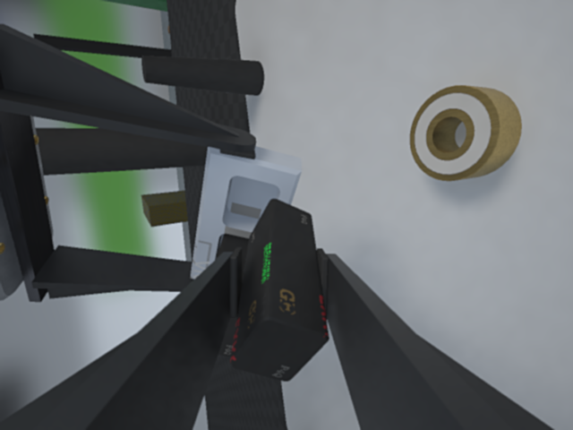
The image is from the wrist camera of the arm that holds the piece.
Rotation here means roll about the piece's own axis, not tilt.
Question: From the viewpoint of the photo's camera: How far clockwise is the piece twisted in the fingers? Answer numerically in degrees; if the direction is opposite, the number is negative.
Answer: 26
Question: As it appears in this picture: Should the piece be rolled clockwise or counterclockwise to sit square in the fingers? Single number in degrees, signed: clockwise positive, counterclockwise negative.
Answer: -26
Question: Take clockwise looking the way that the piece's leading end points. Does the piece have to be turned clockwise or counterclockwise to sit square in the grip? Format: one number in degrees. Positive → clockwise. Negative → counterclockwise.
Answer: -26
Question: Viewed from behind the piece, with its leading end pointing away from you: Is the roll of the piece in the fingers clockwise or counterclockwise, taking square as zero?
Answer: Clockwise
